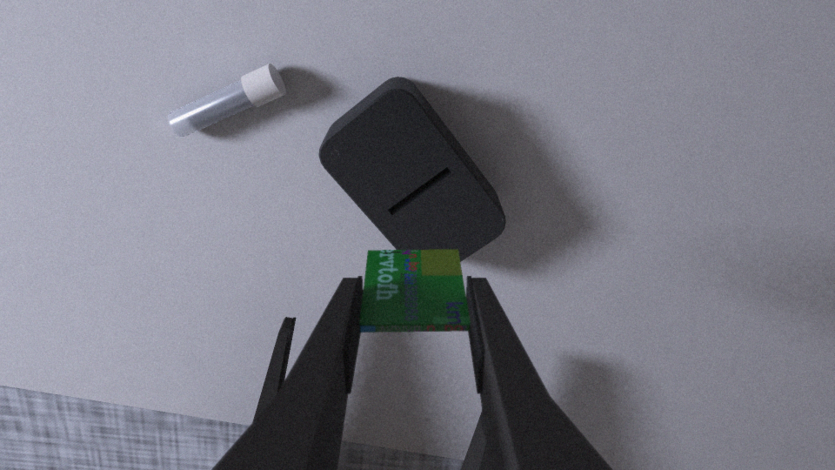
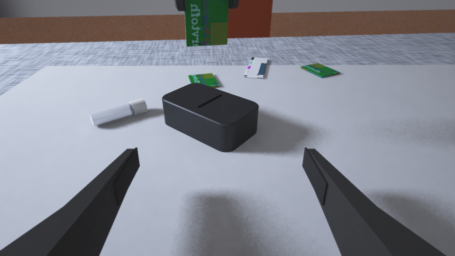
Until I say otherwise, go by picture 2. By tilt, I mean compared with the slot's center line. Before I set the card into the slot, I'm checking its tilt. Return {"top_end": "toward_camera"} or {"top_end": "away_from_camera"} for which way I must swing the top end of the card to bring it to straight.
{"top_end": "away_from_camera"}
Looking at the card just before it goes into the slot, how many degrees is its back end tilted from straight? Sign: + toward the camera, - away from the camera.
+3°
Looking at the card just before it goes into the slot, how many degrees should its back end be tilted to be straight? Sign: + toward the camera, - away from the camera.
-3°
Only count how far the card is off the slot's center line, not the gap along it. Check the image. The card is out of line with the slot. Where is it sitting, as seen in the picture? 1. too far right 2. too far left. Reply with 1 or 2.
2
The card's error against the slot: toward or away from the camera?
Toward
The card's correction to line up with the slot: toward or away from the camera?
Away
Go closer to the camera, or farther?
Farther.
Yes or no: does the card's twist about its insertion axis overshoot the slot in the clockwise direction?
Yes
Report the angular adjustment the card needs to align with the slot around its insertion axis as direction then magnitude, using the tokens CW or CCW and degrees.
CCW 38
